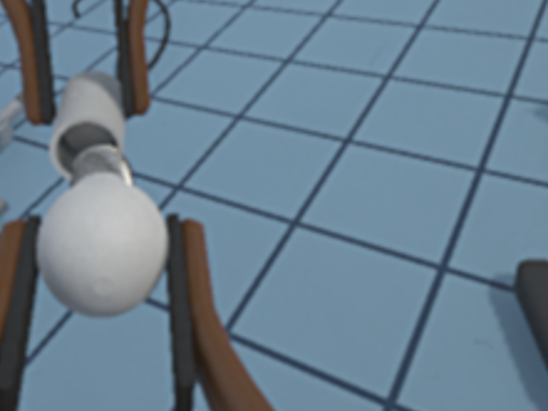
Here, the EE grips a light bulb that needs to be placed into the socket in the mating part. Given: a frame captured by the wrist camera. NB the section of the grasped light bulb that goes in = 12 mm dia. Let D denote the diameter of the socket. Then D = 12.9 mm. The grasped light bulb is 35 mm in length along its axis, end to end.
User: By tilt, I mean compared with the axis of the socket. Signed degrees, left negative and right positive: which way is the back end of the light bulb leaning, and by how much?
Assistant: +2°

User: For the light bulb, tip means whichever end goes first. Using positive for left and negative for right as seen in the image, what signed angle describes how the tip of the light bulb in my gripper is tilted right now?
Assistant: 2°

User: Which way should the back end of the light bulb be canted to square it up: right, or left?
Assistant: It should be canted left.

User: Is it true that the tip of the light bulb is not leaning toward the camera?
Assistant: Yes

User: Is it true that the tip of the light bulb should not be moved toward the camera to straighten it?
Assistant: No

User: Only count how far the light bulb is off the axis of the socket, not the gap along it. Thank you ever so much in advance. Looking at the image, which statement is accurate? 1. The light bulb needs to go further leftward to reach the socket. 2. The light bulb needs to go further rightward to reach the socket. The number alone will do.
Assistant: 1

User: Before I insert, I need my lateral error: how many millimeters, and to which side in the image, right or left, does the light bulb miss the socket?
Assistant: 3.2 mm, right

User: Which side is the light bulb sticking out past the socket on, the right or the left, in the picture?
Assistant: right
